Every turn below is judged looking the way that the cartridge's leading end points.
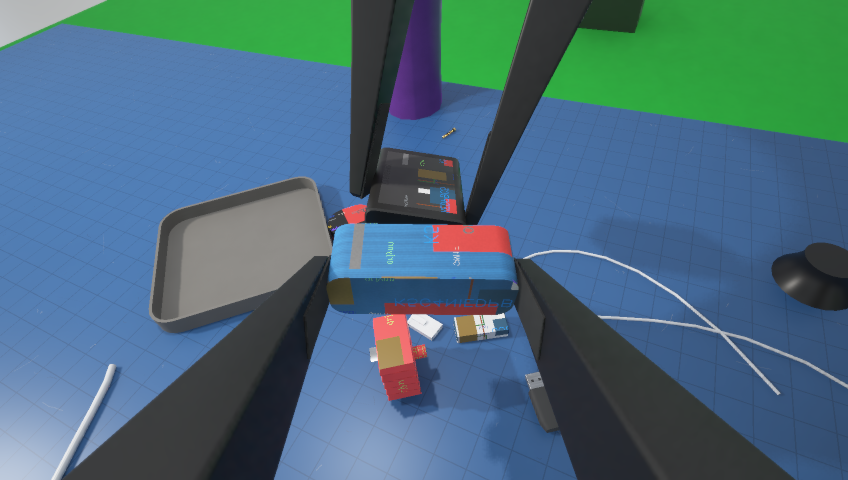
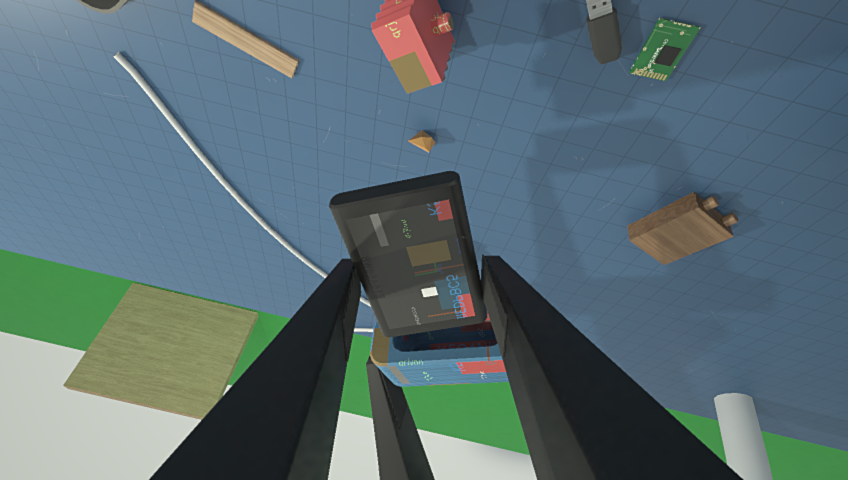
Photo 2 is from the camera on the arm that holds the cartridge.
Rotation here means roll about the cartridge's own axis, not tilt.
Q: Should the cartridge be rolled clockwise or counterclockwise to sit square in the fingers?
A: Counterclockwise
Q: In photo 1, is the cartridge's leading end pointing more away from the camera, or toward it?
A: Toward
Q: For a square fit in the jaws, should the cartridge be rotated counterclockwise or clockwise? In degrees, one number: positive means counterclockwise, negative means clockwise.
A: 2
